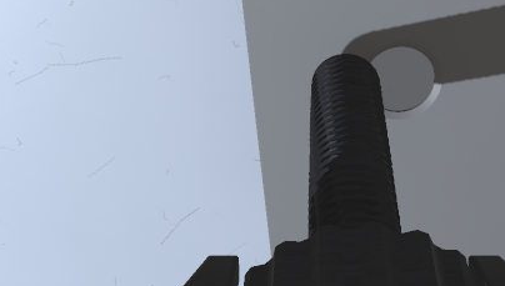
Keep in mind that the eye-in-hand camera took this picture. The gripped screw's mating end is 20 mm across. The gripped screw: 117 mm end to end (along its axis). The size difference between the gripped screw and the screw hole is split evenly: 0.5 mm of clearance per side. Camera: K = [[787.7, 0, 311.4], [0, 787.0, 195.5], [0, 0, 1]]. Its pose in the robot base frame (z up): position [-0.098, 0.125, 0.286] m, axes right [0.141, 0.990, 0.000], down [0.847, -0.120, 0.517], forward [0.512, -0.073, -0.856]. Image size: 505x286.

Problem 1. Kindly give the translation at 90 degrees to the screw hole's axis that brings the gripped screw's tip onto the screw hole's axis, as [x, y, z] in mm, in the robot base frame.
[5.6, 16.1, 0.0]

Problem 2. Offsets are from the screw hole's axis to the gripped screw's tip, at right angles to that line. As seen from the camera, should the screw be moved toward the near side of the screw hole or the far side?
far

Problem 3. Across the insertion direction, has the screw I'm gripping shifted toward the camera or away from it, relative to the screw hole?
It has shifted toward the camera.

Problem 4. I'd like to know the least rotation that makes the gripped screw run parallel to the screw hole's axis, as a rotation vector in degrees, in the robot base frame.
[-1, -4, 0]

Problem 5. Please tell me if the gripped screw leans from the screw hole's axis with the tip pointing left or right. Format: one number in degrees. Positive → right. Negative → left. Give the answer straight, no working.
1.1

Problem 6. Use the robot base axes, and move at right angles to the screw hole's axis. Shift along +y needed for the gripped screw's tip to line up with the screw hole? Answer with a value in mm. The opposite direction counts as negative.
16

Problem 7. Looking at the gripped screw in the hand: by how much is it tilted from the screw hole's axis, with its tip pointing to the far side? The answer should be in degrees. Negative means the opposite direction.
-3.5

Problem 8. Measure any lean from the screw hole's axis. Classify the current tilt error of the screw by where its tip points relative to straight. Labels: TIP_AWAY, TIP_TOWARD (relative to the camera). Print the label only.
TIP_TOWARD
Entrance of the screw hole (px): x=400, y=81
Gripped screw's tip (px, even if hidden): x=345, y=83
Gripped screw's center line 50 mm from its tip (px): x=351, y=181
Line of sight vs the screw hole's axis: 23.7°
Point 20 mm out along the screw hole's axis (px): x=407, y=110
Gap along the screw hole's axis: 9 mm
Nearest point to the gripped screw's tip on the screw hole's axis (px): x=403, y=94
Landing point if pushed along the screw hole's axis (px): x=344, y=71
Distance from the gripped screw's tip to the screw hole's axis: 17 mm
